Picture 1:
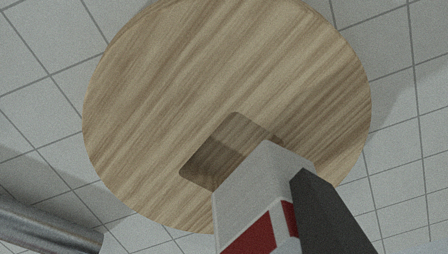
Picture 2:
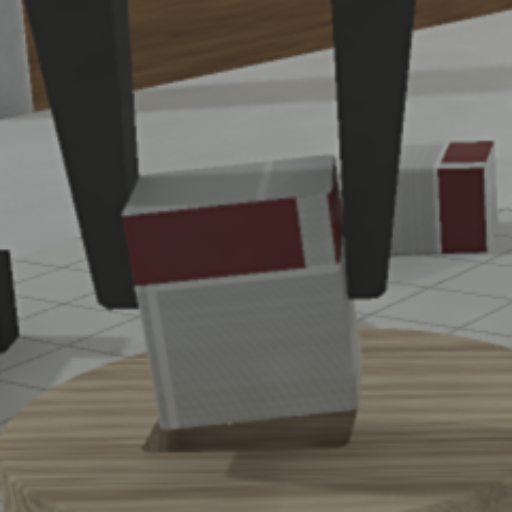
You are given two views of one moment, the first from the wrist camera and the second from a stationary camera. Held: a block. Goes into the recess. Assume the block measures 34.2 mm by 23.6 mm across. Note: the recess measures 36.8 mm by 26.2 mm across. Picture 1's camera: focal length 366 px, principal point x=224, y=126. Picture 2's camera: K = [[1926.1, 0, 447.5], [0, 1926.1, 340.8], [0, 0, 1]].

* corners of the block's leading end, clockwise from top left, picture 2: x=174, y=377, x=362, y=357, x=359, y=409, x=159, y=430
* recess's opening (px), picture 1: x=230, y=158
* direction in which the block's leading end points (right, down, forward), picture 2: [0.11, 0.93, 0.36]
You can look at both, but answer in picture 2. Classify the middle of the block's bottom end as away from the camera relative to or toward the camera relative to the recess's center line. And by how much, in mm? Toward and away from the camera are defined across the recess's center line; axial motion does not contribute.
toward, 10.8 mm
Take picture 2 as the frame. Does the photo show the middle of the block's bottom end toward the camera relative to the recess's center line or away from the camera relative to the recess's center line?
toward
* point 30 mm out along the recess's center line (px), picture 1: x=238, y=217
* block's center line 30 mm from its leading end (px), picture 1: x=276, y=251
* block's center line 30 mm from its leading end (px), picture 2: x=239, y=230
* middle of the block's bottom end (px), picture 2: x=264, y=393
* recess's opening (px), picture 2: x=253, y=424
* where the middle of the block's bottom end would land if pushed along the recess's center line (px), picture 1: x=256, y=163
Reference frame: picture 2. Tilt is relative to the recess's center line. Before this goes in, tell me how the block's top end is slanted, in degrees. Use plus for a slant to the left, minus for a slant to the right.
+4°
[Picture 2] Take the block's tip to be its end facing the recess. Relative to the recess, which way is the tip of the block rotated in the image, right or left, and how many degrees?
Right, 4 degrees
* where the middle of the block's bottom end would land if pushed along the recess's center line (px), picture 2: x=267, y=444
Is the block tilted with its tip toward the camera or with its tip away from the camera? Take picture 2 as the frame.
It's tilted 3° with its tip away from the camera.
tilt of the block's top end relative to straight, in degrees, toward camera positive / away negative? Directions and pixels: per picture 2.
+3°
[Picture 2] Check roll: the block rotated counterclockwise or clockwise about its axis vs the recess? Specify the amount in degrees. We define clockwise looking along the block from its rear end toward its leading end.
counterclockwise, 3°
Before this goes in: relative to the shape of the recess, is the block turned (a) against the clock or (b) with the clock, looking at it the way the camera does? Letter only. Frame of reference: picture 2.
a
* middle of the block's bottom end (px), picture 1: x=260, y=179
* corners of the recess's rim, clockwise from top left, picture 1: x=233, y=108, x=286, y=142, x=227, y=200, x=175, y=173
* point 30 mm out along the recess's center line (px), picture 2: x=240, y=265
